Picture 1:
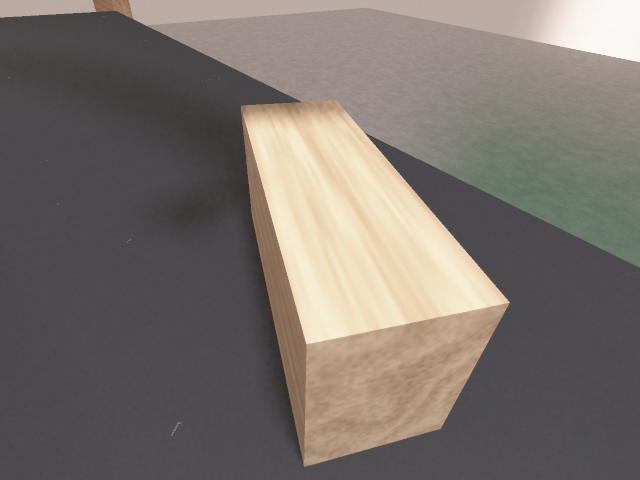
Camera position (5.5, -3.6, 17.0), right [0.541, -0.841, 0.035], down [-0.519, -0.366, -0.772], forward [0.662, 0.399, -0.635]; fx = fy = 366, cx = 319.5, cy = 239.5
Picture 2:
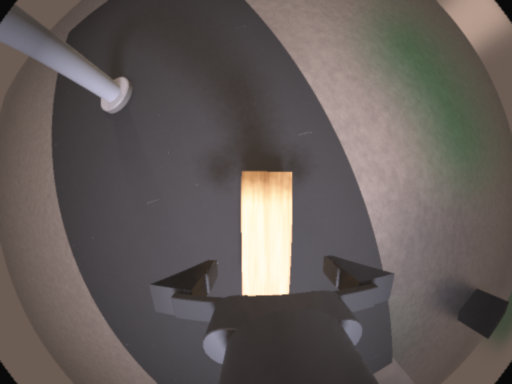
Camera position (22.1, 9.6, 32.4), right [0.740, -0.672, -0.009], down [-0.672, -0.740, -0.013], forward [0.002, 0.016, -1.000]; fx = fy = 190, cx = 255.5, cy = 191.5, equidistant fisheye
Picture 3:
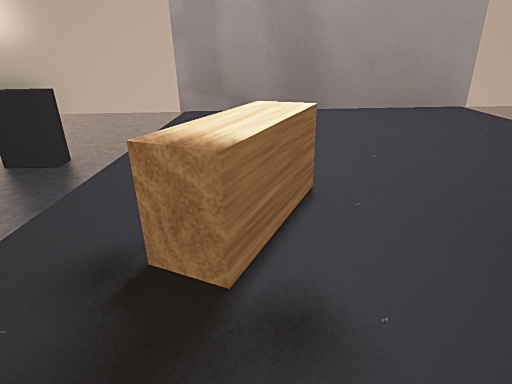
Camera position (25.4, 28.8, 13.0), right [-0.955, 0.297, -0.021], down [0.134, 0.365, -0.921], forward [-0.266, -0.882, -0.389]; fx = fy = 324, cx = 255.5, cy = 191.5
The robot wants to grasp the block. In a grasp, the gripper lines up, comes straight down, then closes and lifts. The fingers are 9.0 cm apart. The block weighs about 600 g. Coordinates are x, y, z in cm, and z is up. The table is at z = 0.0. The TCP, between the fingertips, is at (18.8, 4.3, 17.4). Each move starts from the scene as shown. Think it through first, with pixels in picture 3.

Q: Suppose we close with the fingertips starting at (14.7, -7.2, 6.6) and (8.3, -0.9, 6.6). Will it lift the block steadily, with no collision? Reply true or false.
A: Open fingertips: (253, 116) and (331, 122)
Their height above the table: 6.6 cm
Way in: clear.
Between the pads: nothing. They close 0.9 cm to the side of it.
Answer: false

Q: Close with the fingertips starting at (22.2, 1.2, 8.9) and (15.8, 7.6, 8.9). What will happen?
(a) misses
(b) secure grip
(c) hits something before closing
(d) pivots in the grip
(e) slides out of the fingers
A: Open fingertips: (195, 111) and (298, 118)
Their height above the table: 8.9 cm
Way in: clear.
Between the pads: nothing. They close 0.3 cm short of it.
Answer: a

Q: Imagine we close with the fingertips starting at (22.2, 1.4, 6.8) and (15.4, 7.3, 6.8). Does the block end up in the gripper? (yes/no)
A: Open fingertips: (197, 136) and (300, 145)
Their height above the table: 6.8 cm
Way in: clear.
The fingers overlap it by 1.8 cm from their tips.
Width at the pads: 6.3 cm
Once gripped, the pads press on it head-on.
Weight: about 600 g
Center of mass: (247, 169), 0.2 cm horizontally from the middle of where it's gripped
The pads can hold that.
Answer: yes

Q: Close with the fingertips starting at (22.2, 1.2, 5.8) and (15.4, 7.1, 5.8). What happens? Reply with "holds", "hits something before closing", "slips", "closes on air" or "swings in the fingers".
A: Open fingertips: (199, 147) and (299, 157)
Their height above the table: 5.8 cm
Way in: clear.
The fingers overlap it by 2.8 cm from their tips.
Width at the pads: 6.3 cm
Once gripped, the pads press on it head-on.
Weight: about 600 g
Center of mass: (247, 169), 0.2 cm horizontally from the middle of where it's gripped
The pads can hold that.
Answer: holds

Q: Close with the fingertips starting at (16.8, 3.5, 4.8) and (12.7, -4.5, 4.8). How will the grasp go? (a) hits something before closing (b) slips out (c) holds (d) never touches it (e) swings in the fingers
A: Open fingertips: (266, 159) and (278, 135)
Their height above the table: 4.8 cm
Way in: a finger hits the block at (275, 114).
Answer: a

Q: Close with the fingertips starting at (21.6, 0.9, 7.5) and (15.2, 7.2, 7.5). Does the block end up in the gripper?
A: Open fingertips: (203, 126) and (303, 135)
Their height above the table: 7.5 cm
Way in: clear.
The fingers overlap it by 1.1 cm from their tips.
Width at the pads: 6.4 cm
Once gripped, the pads press on it head-on.
Weight: about 600 g
Center of mass: (247, 169), 0.4 cm horizontally from the middle of where it's gripped
The pads can hold that.
Answer: Yes

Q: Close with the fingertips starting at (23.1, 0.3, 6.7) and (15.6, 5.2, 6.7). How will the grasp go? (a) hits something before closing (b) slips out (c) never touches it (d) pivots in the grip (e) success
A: Open fingertips: (185, 136) and (287, 141)
Their height above the table: 6.7 cm
Way in: a finger hits the block at (291, 115).
Answer: a
